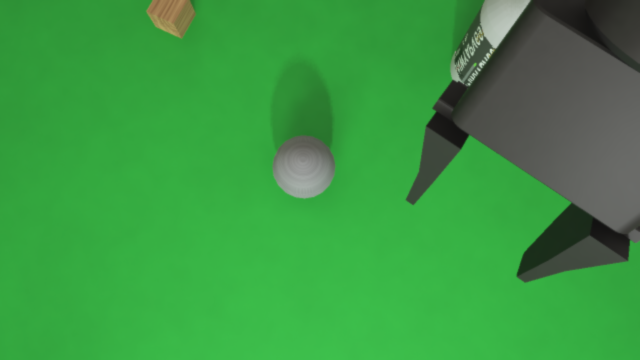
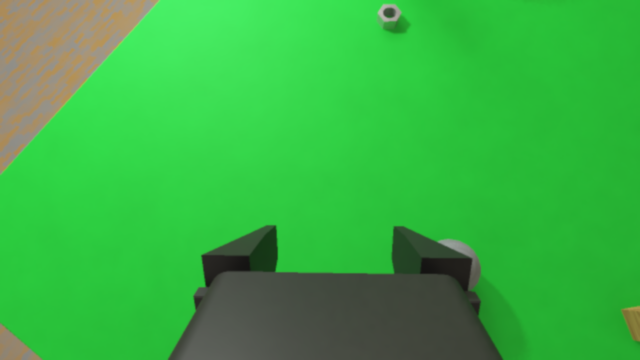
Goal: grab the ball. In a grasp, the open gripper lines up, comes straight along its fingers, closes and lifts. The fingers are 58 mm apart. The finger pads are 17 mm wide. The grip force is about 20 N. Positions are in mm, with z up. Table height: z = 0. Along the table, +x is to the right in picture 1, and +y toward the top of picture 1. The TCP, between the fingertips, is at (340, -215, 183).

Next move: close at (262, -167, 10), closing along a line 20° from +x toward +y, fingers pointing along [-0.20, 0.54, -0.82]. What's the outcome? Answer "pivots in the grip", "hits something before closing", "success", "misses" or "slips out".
slips out
